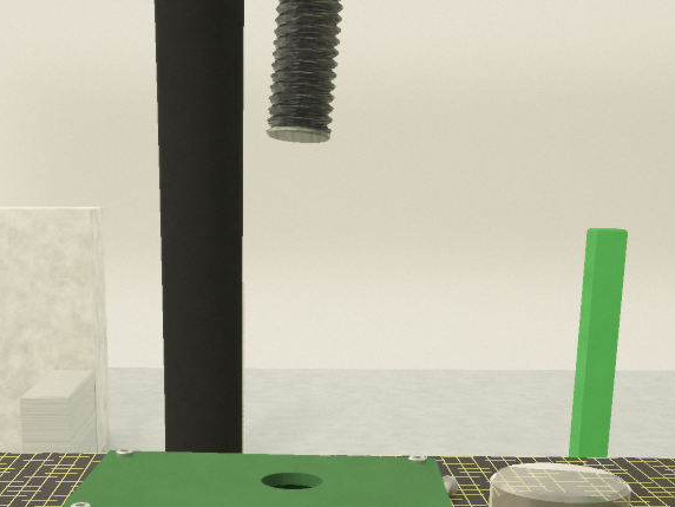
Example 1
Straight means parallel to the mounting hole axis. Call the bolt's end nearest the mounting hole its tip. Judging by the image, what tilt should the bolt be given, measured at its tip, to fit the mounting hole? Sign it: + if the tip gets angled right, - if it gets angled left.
4°

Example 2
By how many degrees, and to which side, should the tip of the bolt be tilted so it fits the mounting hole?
4° to the right

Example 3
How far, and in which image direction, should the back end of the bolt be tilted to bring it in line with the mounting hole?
4° to the left

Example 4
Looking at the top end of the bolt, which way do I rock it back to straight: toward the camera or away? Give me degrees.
Toward the camera, 7°
